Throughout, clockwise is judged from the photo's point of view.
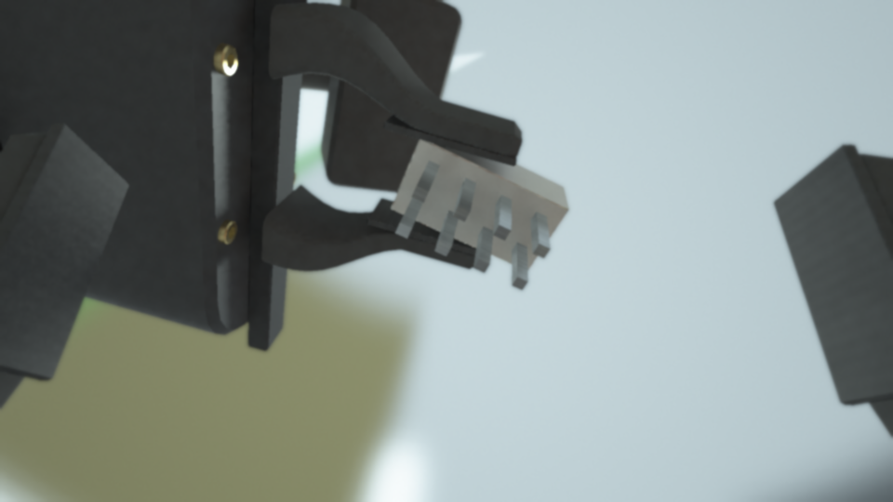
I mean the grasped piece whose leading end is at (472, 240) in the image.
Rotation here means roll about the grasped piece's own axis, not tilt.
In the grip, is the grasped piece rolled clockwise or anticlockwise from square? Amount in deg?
clockwise, 10.0°
